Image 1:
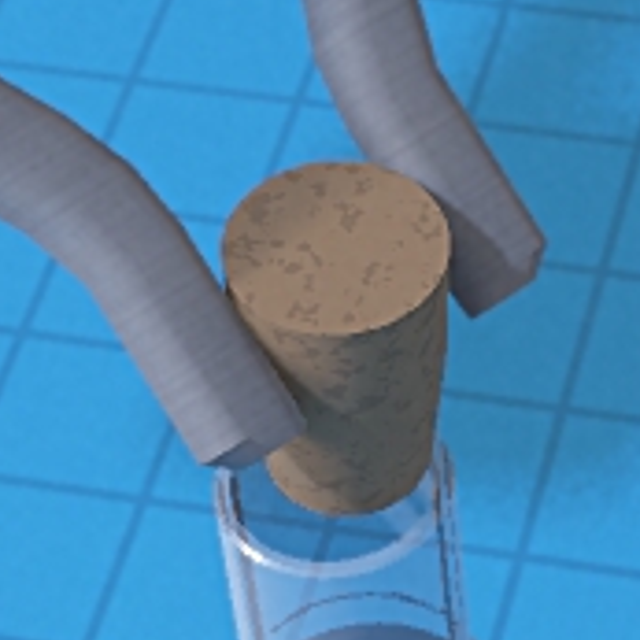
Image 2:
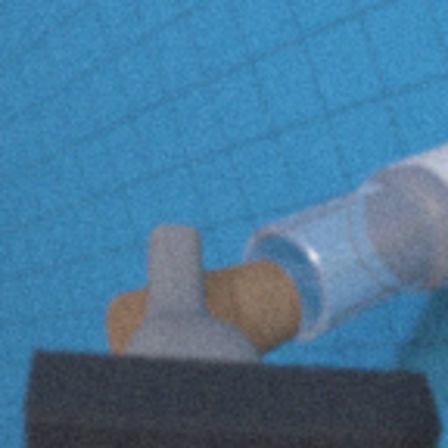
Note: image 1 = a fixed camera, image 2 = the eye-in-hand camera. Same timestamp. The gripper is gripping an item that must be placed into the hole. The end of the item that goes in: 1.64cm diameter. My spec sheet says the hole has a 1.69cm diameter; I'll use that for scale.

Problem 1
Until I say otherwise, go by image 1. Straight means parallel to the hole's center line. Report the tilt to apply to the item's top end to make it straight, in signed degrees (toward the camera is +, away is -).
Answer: -3°
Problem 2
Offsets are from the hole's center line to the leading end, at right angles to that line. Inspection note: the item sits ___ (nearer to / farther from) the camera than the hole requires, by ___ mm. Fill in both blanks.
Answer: Farther from, 1.3 mm
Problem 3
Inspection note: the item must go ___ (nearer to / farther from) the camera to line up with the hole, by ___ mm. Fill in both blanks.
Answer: Nearer to, 1.3 mm
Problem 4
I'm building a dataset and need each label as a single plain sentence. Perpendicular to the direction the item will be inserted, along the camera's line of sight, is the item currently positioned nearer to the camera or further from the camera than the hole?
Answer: It is positioned further from the camera.
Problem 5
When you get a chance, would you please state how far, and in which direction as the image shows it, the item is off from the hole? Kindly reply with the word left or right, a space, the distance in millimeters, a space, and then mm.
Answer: right 1.6 mm
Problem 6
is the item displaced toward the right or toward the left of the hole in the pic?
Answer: toward the right
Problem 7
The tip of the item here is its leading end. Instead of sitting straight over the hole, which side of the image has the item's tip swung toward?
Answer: Left
